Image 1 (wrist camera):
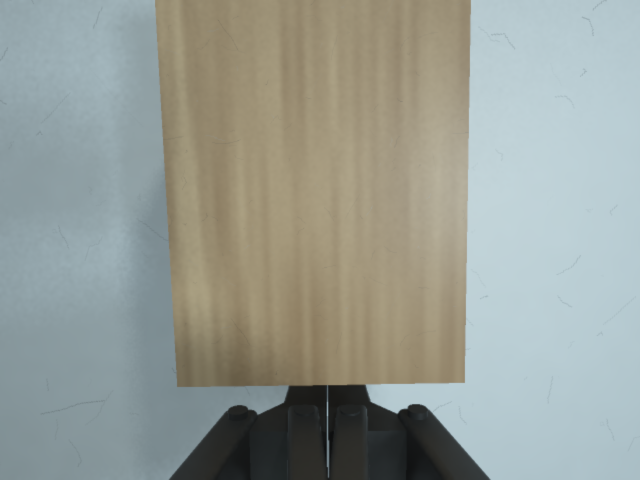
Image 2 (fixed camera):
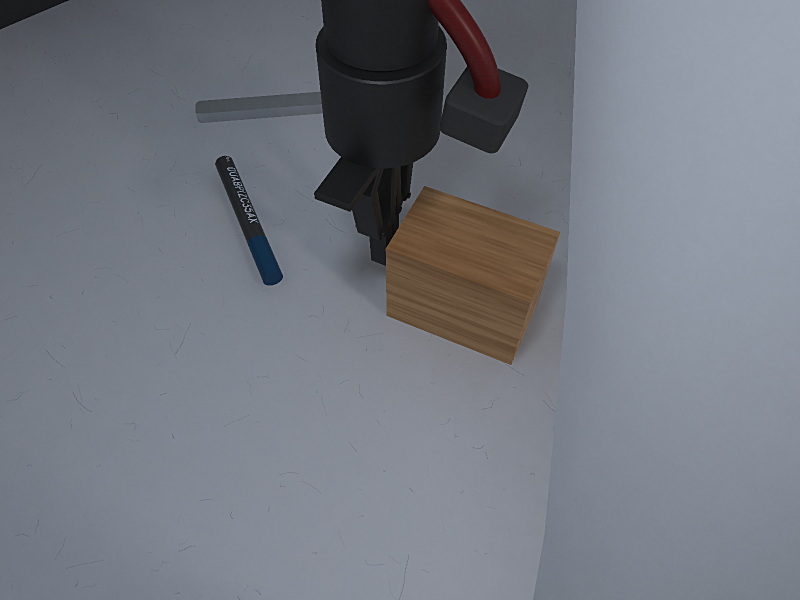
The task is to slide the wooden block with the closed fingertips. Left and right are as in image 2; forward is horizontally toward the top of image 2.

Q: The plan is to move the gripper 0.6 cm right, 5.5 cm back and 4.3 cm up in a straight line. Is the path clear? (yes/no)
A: no
